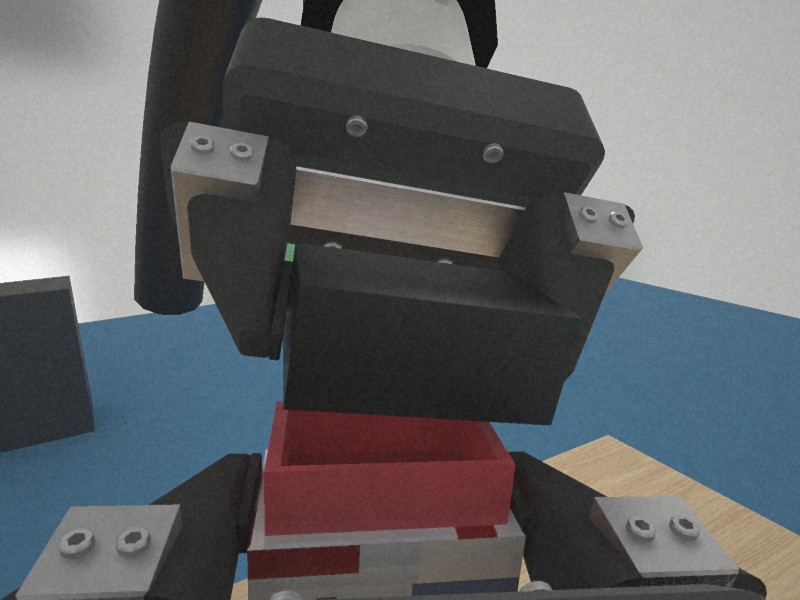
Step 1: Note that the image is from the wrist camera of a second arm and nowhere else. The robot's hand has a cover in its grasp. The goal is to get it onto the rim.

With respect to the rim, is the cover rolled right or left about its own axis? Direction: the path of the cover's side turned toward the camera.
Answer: Right
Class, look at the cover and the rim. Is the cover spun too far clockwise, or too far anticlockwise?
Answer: anticlockwise
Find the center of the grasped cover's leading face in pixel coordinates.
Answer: (406, 379)
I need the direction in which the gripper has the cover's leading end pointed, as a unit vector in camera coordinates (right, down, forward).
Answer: [-0.18, 0.94, 0.27]
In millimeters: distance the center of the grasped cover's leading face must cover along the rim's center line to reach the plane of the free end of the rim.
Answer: 10 mm
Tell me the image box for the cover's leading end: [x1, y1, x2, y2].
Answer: [282, 338, 550, 426]
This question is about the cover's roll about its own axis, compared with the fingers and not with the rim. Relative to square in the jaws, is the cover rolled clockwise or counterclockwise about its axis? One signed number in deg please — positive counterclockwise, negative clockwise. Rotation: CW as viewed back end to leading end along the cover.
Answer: 4
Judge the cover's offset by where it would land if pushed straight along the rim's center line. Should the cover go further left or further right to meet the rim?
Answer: left
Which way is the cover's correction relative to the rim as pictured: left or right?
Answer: Left
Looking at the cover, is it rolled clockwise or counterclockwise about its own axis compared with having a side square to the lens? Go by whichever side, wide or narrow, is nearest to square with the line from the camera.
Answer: Counterclockwise
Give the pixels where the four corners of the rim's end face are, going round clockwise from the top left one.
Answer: (276, 400), (475, 398), (515, 464), (263, 471)
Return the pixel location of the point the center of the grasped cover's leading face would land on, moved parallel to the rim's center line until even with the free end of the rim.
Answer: (403, 421)
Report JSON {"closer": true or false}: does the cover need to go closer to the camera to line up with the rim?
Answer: {"closer": true}
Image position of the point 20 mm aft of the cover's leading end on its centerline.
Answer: (424, 292)
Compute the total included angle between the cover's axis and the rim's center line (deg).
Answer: 7°
